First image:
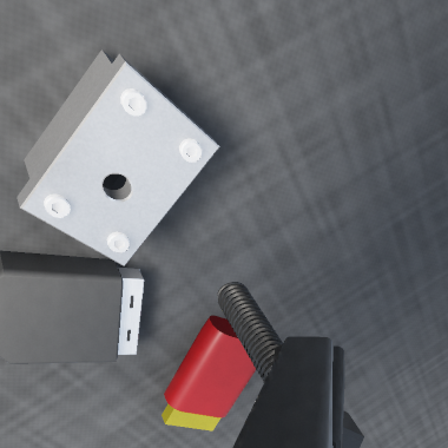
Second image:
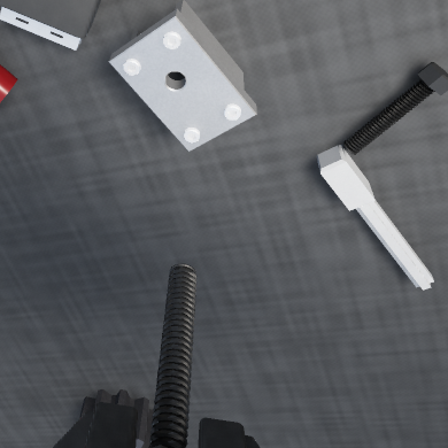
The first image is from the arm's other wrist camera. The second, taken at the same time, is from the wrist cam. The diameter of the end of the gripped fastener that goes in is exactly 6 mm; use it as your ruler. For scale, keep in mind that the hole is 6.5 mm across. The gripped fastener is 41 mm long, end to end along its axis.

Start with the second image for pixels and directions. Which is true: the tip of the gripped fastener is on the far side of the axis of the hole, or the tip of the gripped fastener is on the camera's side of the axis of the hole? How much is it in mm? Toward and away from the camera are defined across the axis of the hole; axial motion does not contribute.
7.8 mm to the far side
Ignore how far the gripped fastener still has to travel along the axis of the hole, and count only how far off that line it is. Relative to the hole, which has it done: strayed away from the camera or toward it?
away
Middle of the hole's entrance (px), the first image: (117, 187)
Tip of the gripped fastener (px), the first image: (232, 295)
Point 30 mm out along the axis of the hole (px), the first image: (147, 247)
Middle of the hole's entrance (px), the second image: (175, 81)
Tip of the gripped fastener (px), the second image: (183, 272)
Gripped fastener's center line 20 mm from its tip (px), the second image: (175, 366)
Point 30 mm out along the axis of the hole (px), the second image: (165, 138)
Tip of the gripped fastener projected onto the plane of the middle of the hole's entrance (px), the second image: (198, 105)
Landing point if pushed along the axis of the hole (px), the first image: (143, 150)
